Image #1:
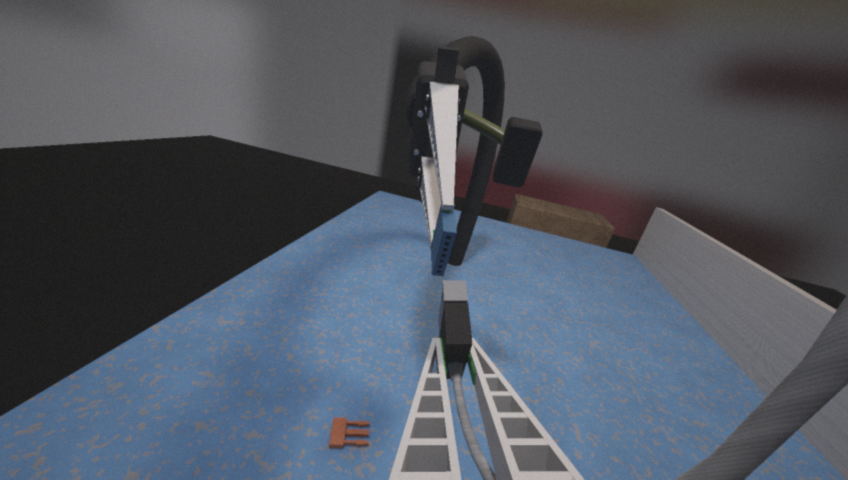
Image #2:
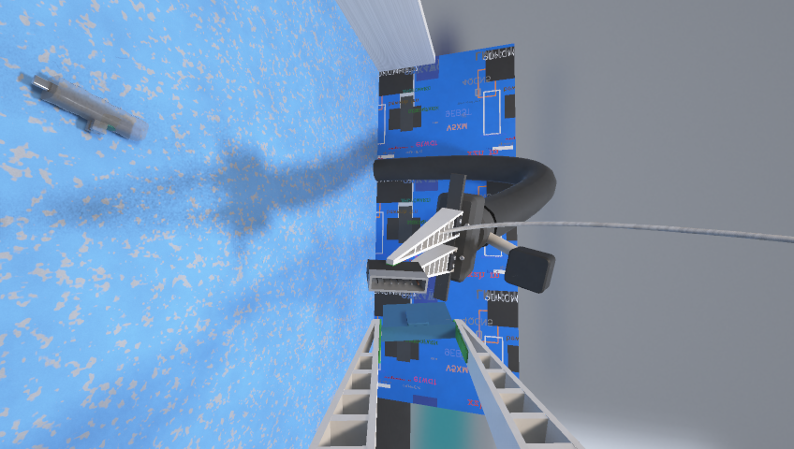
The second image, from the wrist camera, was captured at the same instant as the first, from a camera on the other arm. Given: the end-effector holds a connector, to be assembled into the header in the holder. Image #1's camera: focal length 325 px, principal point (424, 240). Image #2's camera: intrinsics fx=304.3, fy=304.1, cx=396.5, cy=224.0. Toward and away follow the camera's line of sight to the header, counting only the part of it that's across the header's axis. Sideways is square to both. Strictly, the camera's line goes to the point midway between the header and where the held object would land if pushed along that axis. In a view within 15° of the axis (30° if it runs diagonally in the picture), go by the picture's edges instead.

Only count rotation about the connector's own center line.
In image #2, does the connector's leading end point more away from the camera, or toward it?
Away
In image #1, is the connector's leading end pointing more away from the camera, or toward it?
Toward
